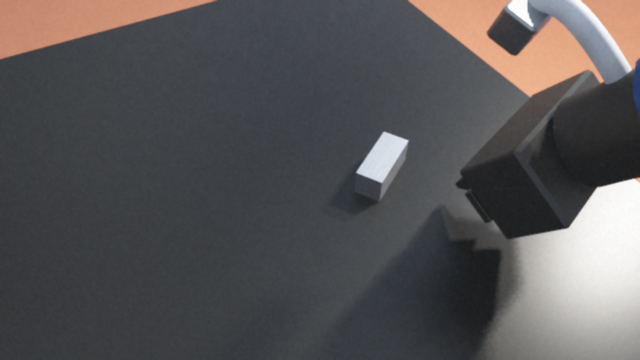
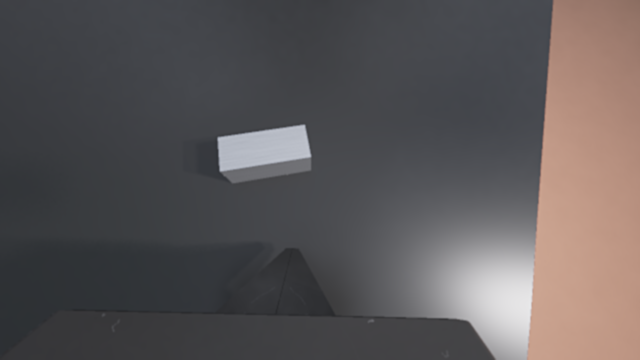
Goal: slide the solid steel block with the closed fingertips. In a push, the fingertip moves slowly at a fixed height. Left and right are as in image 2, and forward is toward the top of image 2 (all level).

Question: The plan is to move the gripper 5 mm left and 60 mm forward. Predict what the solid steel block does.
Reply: It slides, and turns counterclockwise by about 20° (seen from above).
